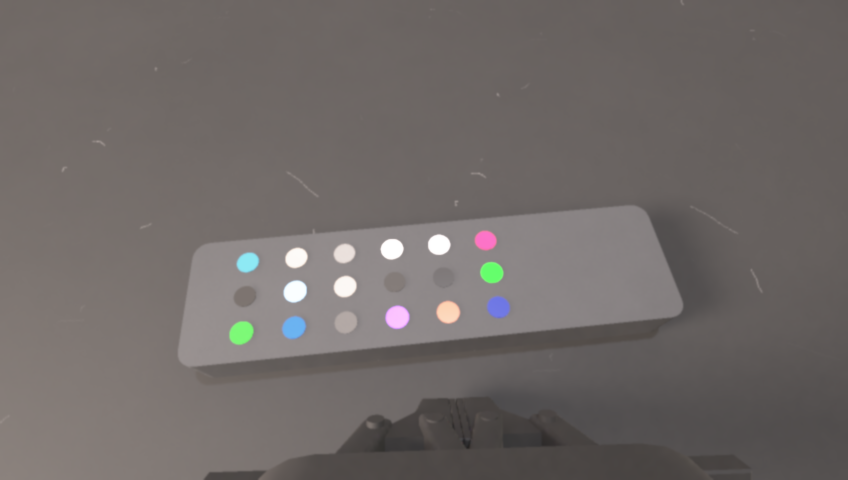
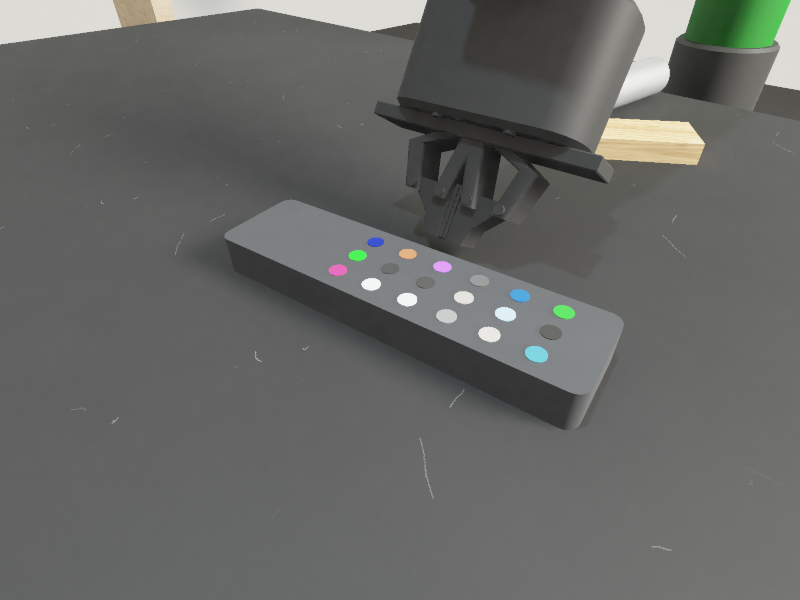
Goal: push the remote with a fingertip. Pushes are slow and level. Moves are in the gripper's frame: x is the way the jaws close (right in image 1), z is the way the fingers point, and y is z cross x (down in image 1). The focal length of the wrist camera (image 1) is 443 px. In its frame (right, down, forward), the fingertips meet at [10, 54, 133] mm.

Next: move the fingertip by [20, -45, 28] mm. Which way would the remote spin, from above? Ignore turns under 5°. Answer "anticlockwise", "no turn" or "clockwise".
anticlockwise

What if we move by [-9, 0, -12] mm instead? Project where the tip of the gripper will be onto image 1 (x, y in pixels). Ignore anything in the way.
[428, 441]

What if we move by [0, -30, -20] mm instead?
[460, 342]

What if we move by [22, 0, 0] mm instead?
[529, 417]
